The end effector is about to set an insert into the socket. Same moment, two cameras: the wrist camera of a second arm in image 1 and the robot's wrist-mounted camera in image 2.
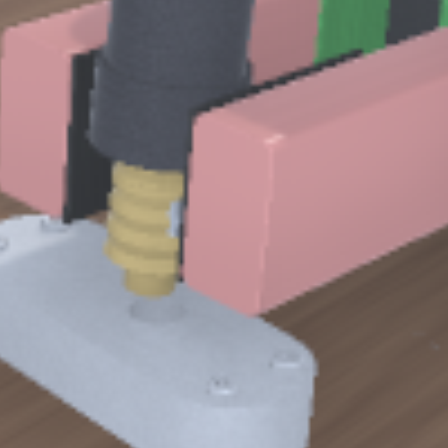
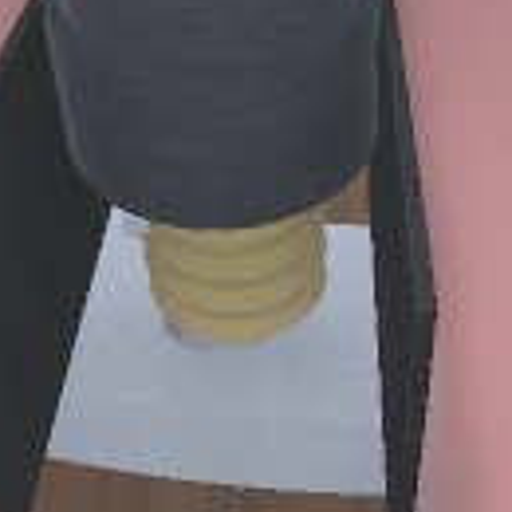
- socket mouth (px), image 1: x=157, y=310
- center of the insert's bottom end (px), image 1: x=149, y=285
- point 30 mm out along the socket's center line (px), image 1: x=172, y=102
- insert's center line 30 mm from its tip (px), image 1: x=174, y=75
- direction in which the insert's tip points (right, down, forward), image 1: [-0.15, 0.93, 0.34]
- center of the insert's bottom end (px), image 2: x=241, y=311
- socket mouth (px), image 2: x=210, y=317
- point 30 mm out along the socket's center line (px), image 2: x=177, y=8
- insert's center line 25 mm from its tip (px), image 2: x=217, y=68
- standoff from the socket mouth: 2 mm
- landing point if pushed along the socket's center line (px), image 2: x=243, y=328
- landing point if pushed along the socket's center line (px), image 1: x=148, y=300
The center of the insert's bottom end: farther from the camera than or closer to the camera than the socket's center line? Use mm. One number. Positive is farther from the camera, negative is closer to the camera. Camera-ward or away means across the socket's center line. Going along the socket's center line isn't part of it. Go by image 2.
-1
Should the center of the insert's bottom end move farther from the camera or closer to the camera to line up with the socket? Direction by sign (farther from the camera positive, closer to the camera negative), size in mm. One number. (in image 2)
1
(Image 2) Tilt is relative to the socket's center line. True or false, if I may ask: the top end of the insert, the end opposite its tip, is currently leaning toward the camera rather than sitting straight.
True
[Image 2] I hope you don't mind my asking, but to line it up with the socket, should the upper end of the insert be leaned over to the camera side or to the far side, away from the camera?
Far side
